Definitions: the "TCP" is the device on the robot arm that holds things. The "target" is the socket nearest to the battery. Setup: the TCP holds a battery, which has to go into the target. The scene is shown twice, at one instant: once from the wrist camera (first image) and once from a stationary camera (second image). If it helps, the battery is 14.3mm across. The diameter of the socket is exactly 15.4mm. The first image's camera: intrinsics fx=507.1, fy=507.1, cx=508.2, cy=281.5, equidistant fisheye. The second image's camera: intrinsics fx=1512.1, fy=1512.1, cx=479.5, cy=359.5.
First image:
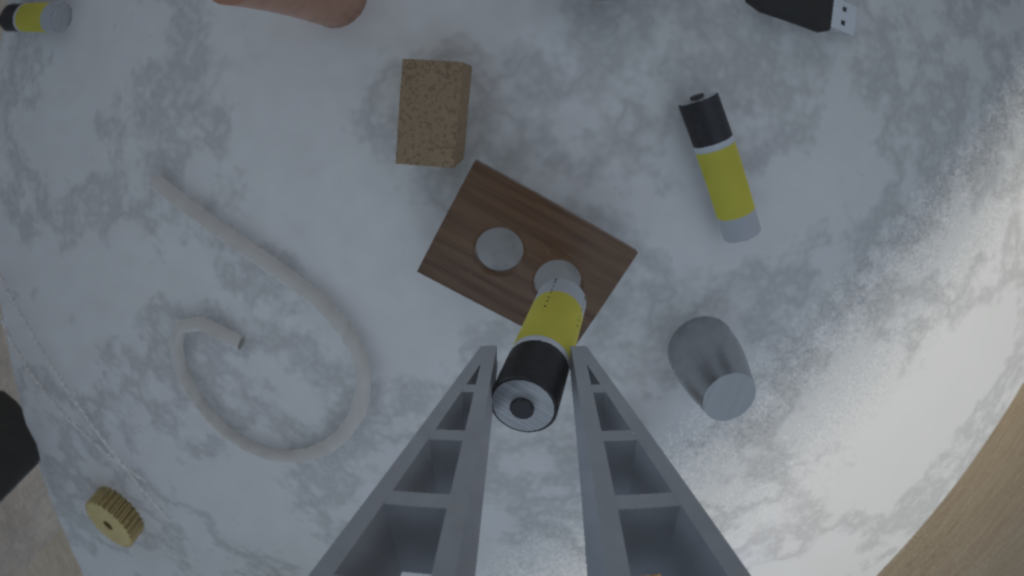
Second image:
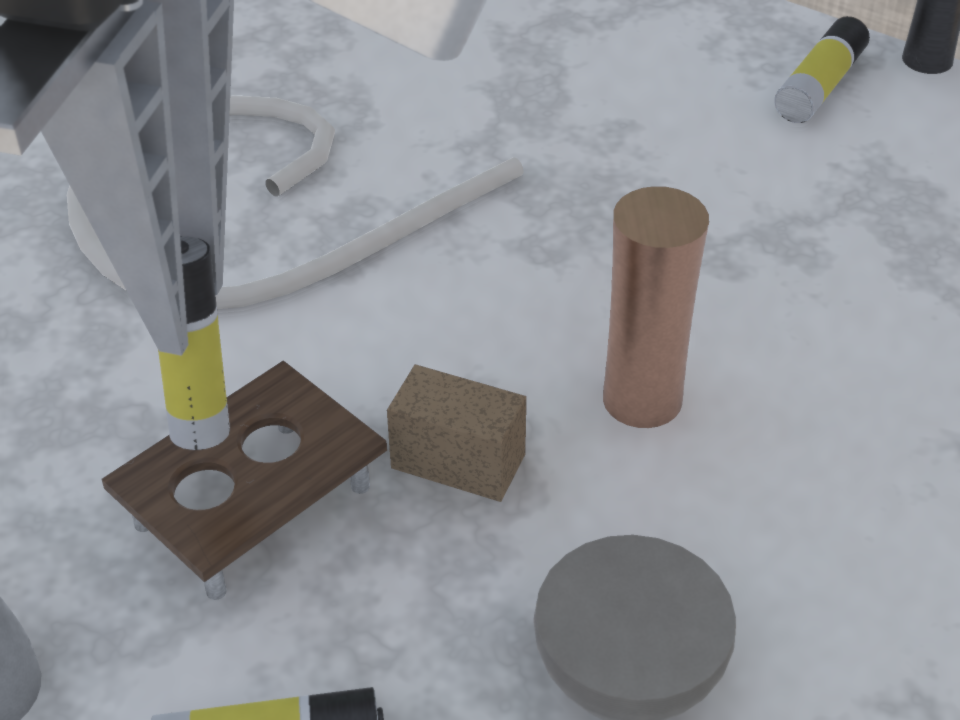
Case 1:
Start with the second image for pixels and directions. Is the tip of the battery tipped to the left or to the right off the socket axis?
Left
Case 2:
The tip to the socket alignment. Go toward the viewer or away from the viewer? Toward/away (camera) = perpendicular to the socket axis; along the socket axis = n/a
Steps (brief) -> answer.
The second image: tip at [200, 433], socket at [203, 483]
The first image: tip at [561, 301], socket at [557, 283]
Let g be the gap along the axis, d the offset away from the second image's camera, and s the offset to the right in the second image
s ≈ 1.7 mm
In the second image it looks 11.9 mm out along the axis: 0.66 g + 0.75 d = 11.9
In the first image it looks 0.5 mm across the axis (right is positive): -0.92 d - 0.4 s = 0.5
Solving: g = 19.5 mm, d = -1.3 mm
So: Away
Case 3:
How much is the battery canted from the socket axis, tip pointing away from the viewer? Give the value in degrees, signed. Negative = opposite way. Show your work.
If it were straight, the battery would be seen about 43° from end-on
It's seen about 55° from end-on
Its tail end leans 55 - 43 = 12° away from the viewer, so its tip points toward the viewer
So: -12
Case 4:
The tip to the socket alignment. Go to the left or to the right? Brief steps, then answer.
Tip at [200, 433], socket at [203, 483]
Gap along the axis ≈ 19.4 mm
Pushed straight in, it lands at [210, 485]
Its miss has a component of 7.1 px to the right
Scale that way ≈ 4.09 px/mm
Offset = 7.1 / 4.09 = 1.7 mm
So: Left
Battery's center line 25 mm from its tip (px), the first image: [545, 344]
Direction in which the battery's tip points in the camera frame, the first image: [0.25, -0.39, 0.89]
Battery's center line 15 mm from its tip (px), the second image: [193, 381]
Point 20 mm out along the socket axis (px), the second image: [191, 429]
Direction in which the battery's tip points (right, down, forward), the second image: [0.00, 0.84, 0.55]
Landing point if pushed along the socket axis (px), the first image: [558, 277]
